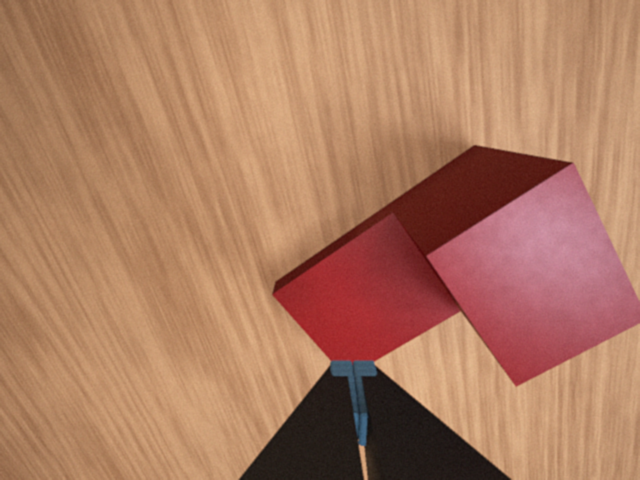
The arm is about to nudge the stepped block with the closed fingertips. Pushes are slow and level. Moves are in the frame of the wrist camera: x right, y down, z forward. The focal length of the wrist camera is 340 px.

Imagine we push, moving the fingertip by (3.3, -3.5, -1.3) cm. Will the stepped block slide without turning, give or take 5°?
No.

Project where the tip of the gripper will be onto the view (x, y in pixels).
(473, 264)

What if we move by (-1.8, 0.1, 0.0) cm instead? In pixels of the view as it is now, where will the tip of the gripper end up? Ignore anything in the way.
(295, 376)

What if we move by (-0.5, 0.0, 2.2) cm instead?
(333, 350)
